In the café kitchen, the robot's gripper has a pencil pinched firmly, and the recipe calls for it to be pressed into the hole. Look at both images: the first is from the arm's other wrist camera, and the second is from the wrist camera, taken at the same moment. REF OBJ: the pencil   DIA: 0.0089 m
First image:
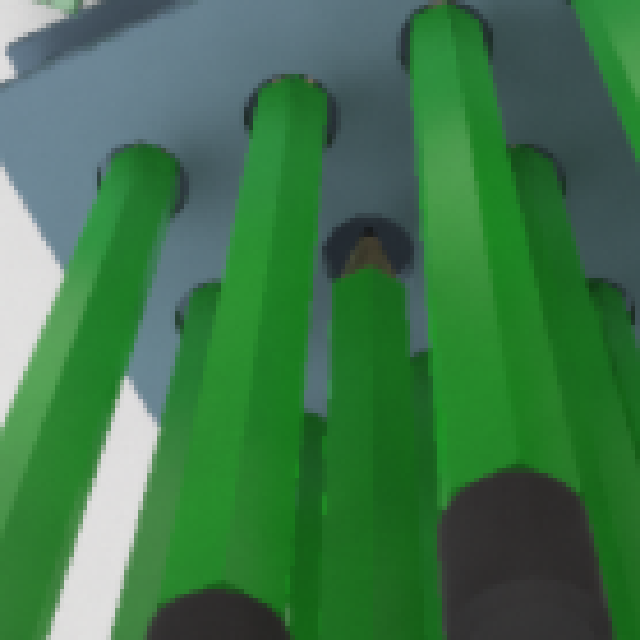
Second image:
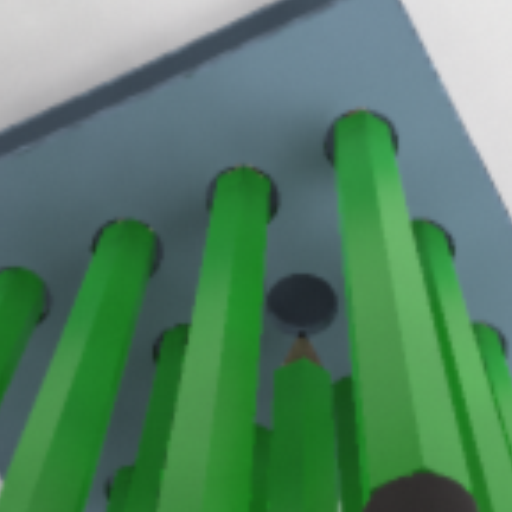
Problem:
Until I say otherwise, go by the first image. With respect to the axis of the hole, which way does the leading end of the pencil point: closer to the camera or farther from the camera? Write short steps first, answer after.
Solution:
Leading end at (368, 229)
50 mm back along its center line: (369, 462)
If it were straight, that would be at (366, 447)
The difference has a component of 15.4 px farther from the camera
At about 9.43 px/mm, that's 15.4 / 9.43 = 1.6 mm
Its tail end leans asin(1.6 / 50) = 2° that way, so its leading end points closer to the camera
Answer: closer
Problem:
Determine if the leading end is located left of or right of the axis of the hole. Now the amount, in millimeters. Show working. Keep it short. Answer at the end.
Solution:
Leading end at (368, 229), hole at (368, 257)
Gap along the axis ≈ 1.4 mm
Pushed straight in, it lands at (368, 225)
Its miss has a component of 0.7 px left
Scale that way ≈ 8.66 px/mm
Offset = 0.7 / 8.66 = 0.1 mm
Answer: 0.1 mm left
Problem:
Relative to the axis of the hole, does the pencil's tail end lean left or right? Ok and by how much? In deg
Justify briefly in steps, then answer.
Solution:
Leading end at (368, 229)
50 mm back along its center line: (369, 462)
If it were straight, that would be at (366, 447)
The difference has a component of 2.5 px right
At about 11.43 px/mm, that's 2.5 / 11.43 = 0.2 mm
Its tail end leans asin(0.2 / 50) = 0° that way
Answer: 0°
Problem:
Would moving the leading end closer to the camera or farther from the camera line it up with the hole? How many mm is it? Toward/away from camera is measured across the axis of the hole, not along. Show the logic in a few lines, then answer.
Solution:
The first image: leading end at (368, 229), hole at (368, 257)
The second image: leading end at (302, 333), hole at (301, 305)
Let g be the gap along the axis, d the offset away from the first image's camera, and s the offset to the right in the first image
s ≈ -0.1 mm
In the first image it looks -3.2 mm out along the axis: 0.41 g + 0.91 d = -3.2
In the second image it looks 4.3 mm out along the axis: 0.41 g - 0.91 d - 0.01 s = 4.3
Solving: g = 1.3 mm, d = -4.1 mm
Answer: 4.1 mm farther
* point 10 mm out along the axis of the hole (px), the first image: (368, 293)
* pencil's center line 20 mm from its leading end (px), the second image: (301, 390)
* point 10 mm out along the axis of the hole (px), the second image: (302, 333)
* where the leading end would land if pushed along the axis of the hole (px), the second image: (302, 329)
